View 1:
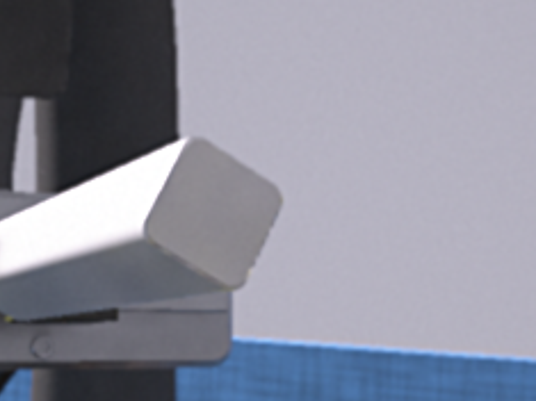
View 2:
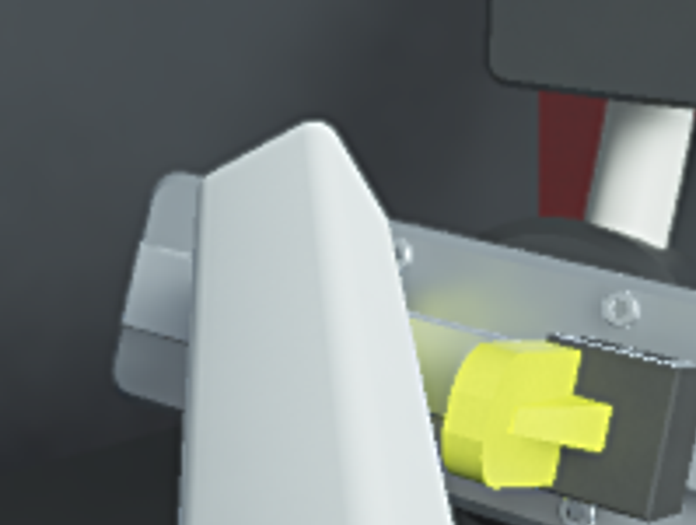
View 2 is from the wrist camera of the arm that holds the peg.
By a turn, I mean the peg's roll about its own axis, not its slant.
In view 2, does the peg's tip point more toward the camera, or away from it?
Away
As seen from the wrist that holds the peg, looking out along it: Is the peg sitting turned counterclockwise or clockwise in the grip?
Counterclockwise
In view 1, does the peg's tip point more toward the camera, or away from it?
Toward
